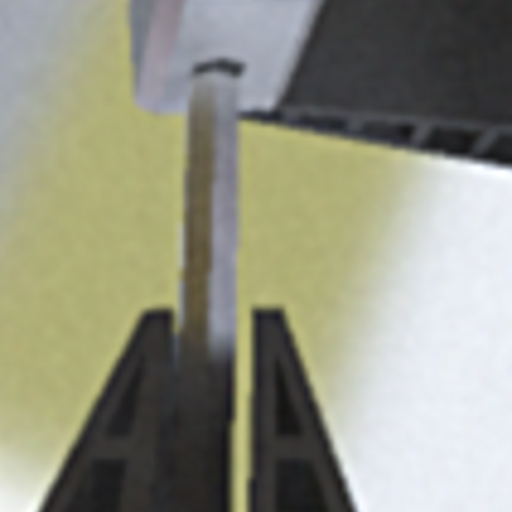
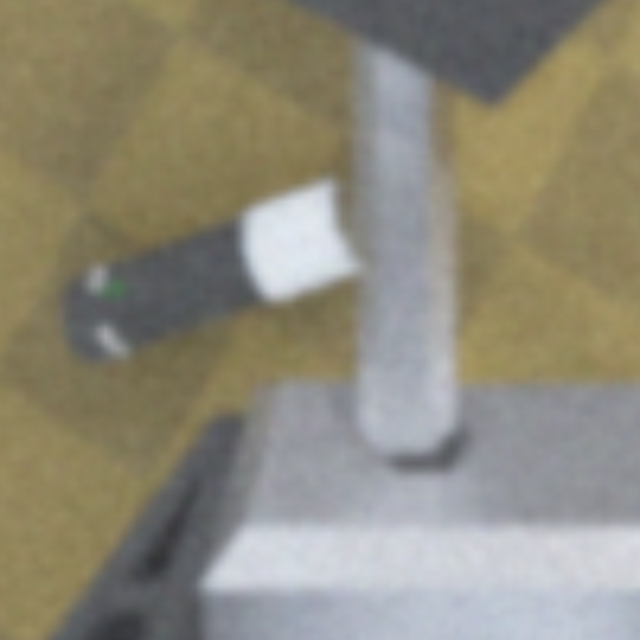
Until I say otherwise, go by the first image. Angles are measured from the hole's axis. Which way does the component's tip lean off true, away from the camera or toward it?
Away

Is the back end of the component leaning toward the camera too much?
Yes

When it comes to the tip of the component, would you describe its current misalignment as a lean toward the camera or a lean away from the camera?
Away

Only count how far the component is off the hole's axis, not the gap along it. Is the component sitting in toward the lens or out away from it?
out

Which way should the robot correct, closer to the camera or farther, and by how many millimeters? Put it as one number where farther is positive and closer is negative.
-1 mm

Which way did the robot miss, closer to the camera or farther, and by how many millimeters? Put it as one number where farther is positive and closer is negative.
+1 mm

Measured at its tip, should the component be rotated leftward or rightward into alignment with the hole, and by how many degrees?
Leftward, 7°

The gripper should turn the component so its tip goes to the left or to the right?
So the tip goes to the left.
